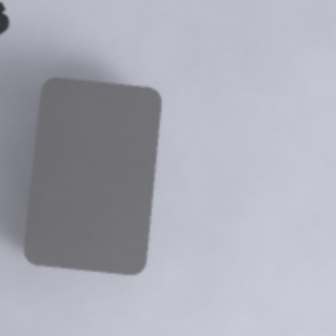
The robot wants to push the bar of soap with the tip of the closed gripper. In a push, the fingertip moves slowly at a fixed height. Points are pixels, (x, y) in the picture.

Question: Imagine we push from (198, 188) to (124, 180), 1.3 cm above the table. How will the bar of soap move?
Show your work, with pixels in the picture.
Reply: In the picture, it goes mostly left.
The center of mass is at (92, 177).
The push's line passes through the center of mass.
Pushing left, through the center of mass, slides it with almost no turn.
Answer: It slides along with almost no turn.
